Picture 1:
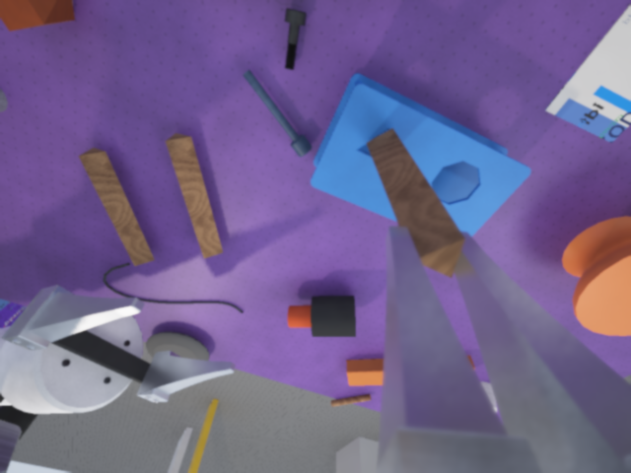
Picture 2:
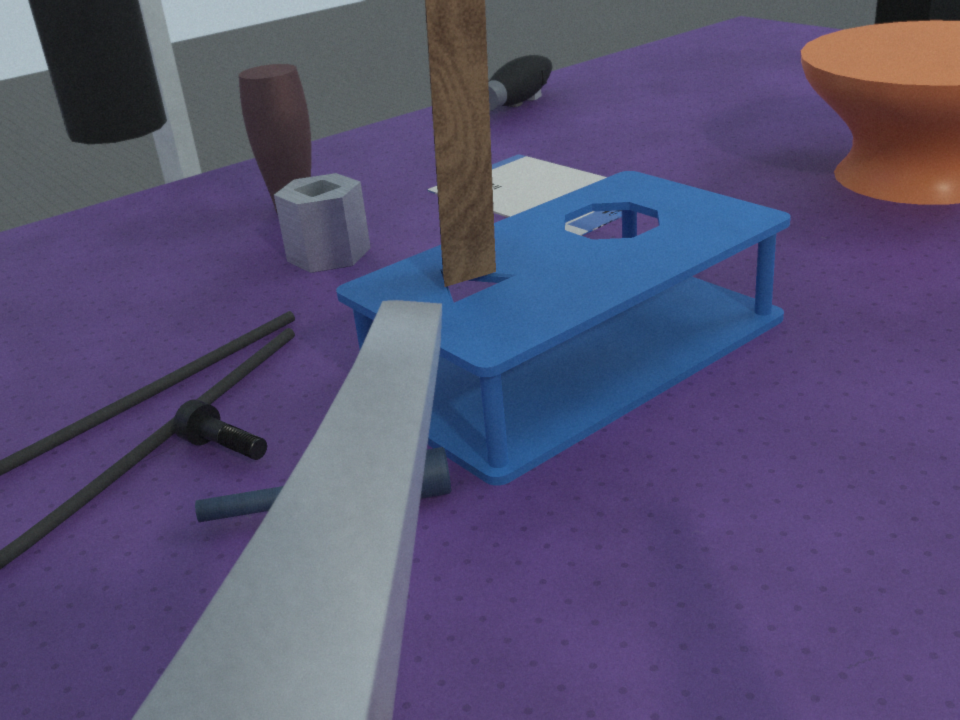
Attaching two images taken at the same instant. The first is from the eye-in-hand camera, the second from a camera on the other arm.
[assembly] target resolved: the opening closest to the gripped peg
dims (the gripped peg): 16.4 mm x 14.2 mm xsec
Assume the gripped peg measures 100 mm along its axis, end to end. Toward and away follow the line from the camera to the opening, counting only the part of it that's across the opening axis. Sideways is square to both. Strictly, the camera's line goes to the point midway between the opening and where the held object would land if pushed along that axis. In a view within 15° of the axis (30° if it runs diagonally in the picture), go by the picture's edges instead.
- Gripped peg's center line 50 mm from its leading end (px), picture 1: [403, 183]
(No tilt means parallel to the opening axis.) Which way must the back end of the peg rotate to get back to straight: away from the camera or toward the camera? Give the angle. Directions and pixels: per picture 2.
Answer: Toward the camera, 3.0°
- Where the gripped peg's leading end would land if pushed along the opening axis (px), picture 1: [382, 142]
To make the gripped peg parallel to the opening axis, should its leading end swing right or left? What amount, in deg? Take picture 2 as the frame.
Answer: Right, 2.6°
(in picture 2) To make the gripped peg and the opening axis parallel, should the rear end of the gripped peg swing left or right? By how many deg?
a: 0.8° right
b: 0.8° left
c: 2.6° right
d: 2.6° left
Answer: d
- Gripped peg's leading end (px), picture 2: [461, 274]
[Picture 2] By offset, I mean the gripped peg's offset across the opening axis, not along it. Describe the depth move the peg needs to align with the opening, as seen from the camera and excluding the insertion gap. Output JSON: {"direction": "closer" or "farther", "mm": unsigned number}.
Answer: {"direction": "closer", "mm": 3.5}
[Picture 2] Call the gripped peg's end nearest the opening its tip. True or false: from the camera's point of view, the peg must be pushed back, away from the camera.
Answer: False
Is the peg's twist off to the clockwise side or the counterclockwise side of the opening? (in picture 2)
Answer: clockwise
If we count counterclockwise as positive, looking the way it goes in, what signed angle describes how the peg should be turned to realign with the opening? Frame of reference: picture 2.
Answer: 5.5°
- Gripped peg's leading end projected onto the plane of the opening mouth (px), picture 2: [461, 277]
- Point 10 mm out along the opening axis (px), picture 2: [466, 247]
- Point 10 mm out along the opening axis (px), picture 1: [380, 154]
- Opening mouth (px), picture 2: [469, 281]
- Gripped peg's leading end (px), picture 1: [382, 142]
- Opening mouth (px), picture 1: [378, 148]
